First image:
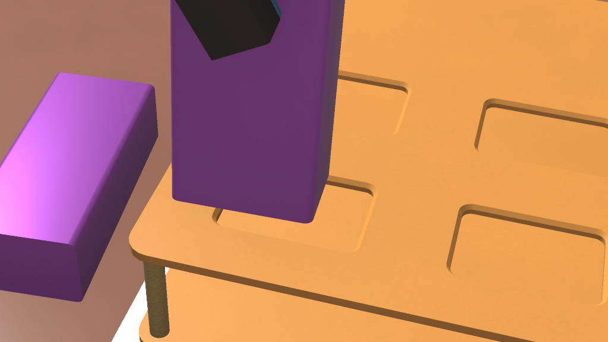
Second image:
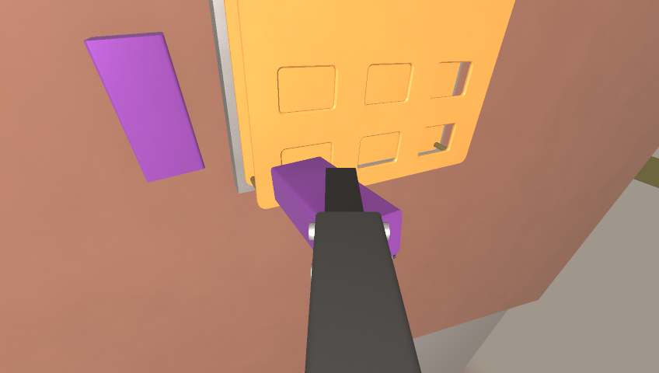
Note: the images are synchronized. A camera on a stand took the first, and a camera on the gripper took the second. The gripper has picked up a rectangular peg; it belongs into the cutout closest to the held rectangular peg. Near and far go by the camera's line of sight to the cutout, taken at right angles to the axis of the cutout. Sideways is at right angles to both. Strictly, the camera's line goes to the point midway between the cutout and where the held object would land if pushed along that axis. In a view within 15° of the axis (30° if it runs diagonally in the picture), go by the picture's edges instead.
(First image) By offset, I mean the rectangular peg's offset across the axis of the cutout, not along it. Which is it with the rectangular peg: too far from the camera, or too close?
Too close to the camera, 2.1 mm.
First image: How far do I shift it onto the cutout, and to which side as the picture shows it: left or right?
10.6 mm to the right
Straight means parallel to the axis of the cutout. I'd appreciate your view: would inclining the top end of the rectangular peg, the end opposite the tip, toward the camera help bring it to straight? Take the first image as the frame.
Yes
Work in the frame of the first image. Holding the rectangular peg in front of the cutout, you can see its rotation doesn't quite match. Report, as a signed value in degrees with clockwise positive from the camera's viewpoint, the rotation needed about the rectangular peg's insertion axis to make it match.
+3 degrees
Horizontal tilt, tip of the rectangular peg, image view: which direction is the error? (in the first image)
Left
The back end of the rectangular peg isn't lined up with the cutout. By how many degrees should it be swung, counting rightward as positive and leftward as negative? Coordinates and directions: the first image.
-2°
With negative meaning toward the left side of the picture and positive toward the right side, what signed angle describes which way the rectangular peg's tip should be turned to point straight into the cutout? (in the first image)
+2°
